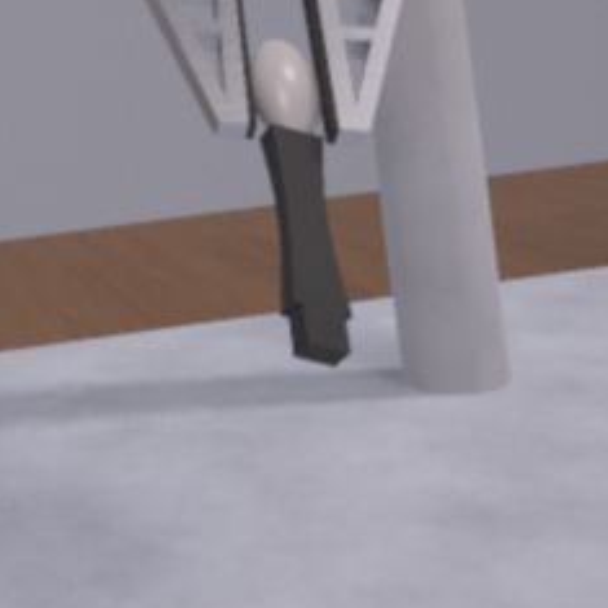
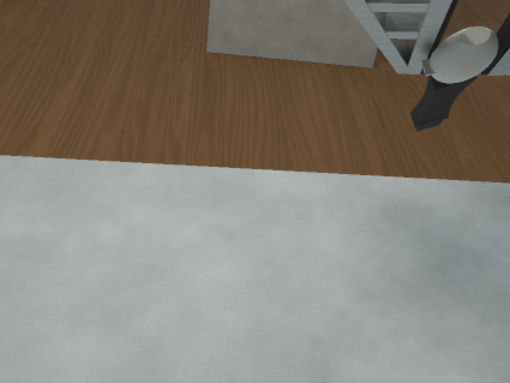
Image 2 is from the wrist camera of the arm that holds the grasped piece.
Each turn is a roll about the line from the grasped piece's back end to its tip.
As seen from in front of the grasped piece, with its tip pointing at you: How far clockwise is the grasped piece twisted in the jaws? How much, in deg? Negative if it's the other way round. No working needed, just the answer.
17

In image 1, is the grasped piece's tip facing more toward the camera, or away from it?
Toward

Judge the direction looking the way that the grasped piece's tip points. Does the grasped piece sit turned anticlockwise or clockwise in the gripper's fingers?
Anticlockwise
